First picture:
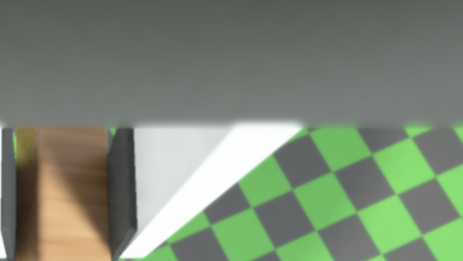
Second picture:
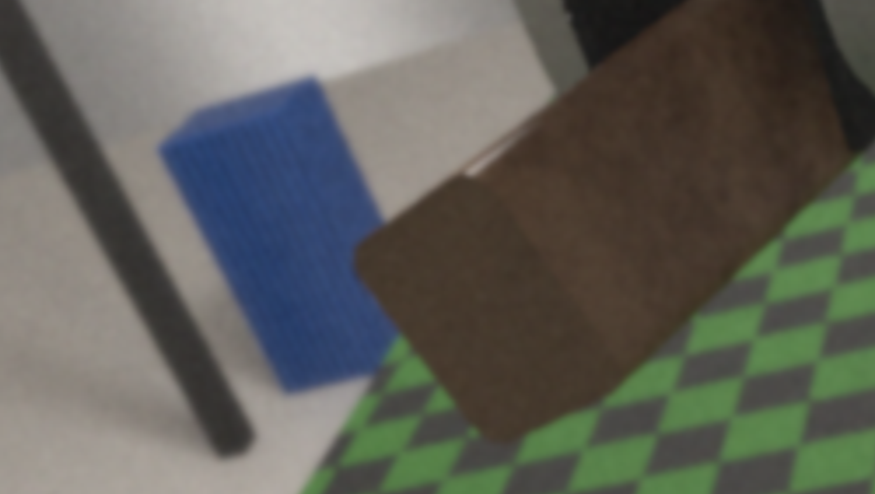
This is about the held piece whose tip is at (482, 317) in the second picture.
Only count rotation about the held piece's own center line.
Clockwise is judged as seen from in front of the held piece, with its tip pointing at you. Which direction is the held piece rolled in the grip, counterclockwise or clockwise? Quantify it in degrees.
21 degrees counterclockwise

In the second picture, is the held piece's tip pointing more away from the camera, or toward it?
toward

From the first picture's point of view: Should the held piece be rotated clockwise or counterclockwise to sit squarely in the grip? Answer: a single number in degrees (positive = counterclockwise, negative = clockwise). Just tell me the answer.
21
